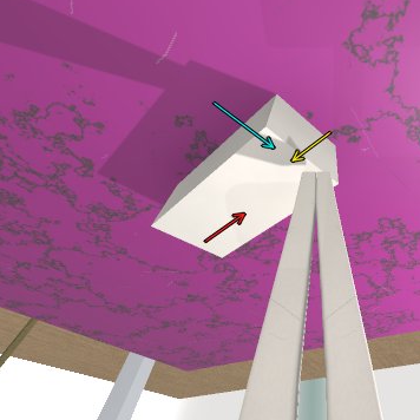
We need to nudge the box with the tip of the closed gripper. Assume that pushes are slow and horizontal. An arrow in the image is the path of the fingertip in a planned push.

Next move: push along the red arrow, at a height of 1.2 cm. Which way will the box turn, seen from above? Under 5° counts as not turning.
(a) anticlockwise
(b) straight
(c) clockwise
a

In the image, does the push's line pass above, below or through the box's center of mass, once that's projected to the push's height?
Below it

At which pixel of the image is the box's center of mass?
(246, 184)

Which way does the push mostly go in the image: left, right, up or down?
right
